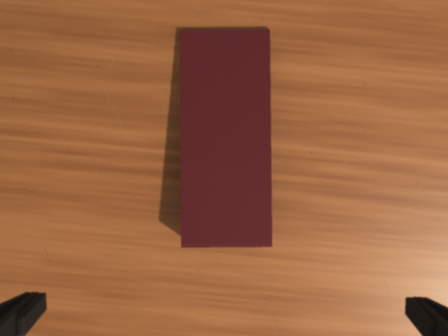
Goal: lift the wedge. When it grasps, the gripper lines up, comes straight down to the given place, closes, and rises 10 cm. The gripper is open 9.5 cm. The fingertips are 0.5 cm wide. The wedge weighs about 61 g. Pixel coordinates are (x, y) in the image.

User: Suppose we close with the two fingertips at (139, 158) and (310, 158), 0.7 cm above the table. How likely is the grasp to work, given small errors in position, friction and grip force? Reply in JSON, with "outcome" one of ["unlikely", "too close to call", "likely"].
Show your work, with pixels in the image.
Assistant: Way in: clear.
The fingers overlap it by 0.7 cm from their tips.
Width at the pads: 4.9 cm
Once gripped, the pads press on it head-on.
Weight: about 61 g
Center of mass: (226, 163), 0.3 cm horizontally from the middle of where it's gripped
The pads can hold that.
Answer: {"outcome": "likely"}
